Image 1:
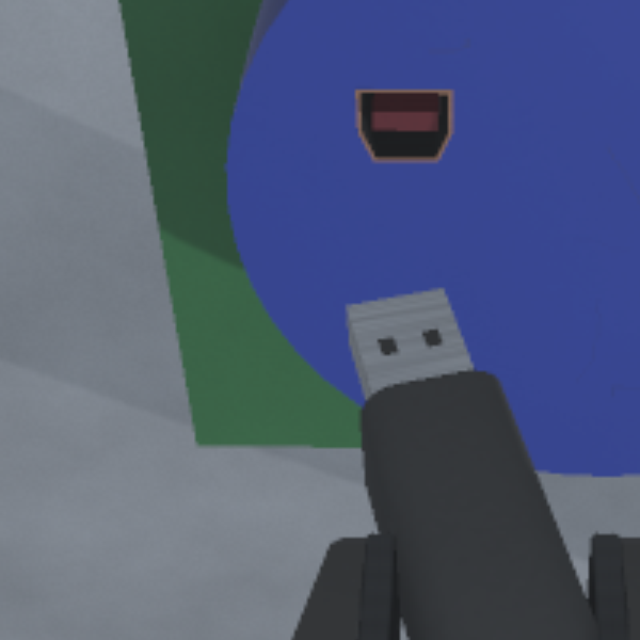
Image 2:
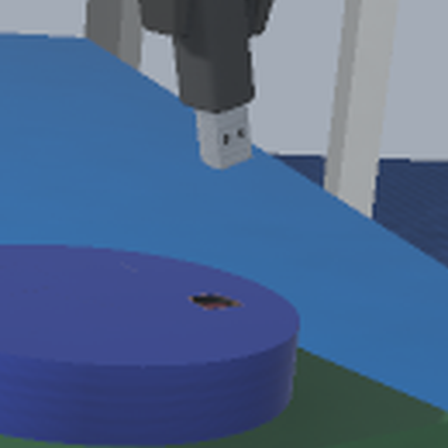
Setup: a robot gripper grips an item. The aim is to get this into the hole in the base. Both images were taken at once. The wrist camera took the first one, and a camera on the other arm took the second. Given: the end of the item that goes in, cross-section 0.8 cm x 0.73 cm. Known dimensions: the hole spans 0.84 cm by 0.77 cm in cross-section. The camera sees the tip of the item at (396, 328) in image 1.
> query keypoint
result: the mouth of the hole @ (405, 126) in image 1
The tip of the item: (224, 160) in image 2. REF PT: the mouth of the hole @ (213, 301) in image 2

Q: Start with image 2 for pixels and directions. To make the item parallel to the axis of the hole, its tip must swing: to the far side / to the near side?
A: near side

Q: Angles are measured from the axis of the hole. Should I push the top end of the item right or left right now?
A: Right

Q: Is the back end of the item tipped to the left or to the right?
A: left

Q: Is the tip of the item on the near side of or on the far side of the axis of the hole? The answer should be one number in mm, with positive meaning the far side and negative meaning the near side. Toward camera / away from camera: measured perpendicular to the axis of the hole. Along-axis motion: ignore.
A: -0.2

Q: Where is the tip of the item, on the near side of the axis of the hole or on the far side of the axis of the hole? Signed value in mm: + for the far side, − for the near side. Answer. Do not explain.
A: -0.2

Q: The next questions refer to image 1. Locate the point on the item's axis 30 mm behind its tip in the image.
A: (495, 624)

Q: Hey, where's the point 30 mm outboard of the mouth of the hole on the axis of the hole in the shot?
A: (387, 340)

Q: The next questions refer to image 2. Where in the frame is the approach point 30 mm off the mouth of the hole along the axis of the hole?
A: (228, 151)

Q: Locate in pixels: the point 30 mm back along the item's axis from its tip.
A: (207, 8)

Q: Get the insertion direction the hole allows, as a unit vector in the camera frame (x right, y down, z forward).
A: [-0.10, 0.96, 0.27]

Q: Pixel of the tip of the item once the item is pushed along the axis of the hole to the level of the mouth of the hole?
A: (210, 301)

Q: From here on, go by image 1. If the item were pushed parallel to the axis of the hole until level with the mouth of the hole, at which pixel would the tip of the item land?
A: (411, 127)

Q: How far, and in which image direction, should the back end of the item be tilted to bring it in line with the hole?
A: 16° to the left

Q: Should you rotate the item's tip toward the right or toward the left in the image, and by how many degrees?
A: Toward the right, 16°
